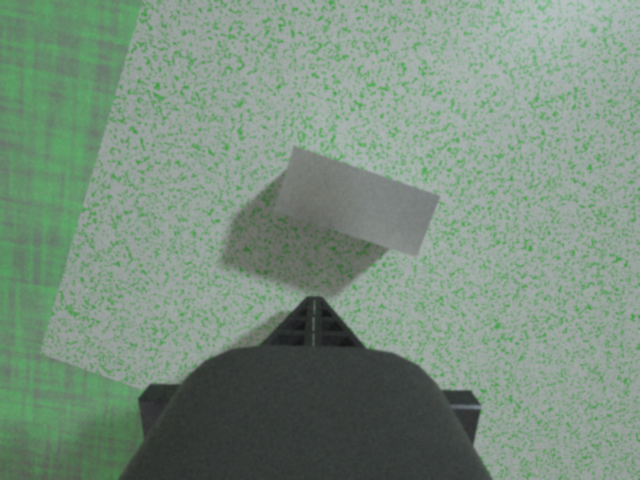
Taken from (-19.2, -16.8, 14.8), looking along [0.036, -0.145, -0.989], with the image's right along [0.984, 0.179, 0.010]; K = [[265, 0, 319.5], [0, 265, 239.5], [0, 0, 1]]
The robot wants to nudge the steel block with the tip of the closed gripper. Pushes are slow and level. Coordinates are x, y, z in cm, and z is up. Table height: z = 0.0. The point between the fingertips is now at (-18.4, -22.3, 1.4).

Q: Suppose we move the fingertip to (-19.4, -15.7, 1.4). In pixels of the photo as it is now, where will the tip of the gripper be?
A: (317, 176)

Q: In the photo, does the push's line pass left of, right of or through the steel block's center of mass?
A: Left of it

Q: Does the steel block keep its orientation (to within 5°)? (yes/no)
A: no
